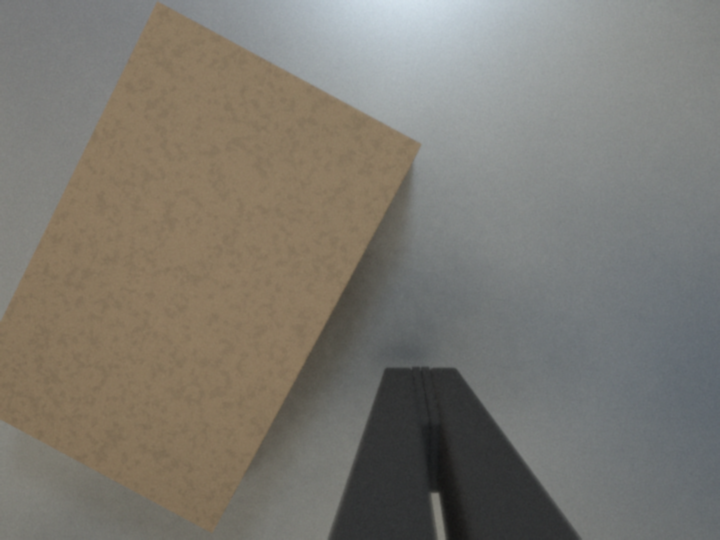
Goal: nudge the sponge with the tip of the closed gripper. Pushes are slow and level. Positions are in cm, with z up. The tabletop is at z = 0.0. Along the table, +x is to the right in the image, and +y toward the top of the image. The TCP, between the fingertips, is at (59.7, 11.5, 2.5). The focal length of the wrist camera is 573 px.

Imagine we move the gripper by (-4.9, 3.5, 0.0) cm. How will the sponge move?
It slides, and turns counterclockwise by about 20° (seen from above).

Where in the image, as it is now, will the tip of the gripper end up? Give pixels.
(221, 256)

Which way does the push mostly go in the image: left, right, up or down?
left

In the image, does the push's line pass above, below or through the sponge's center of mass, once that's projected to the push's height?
Above it
